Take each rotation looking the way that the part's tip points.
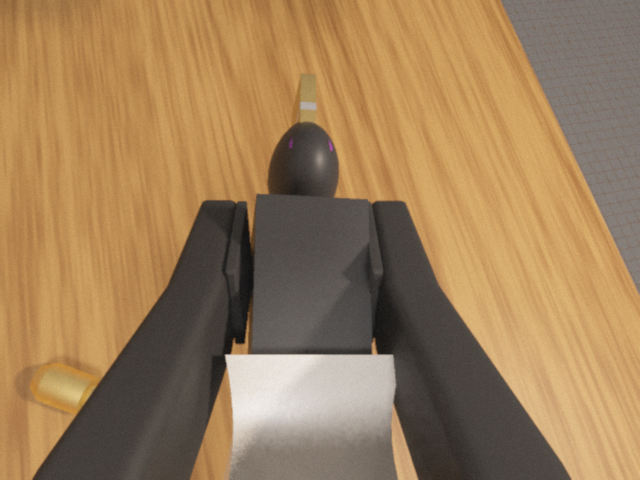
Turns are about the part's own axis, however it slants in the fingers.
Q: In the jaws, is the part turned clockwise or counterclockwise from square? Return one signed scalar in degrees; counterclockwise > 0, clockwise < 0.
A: -8
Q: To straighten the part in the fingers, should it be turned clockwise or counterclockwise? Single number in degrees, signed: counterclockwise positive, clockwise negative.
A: 8
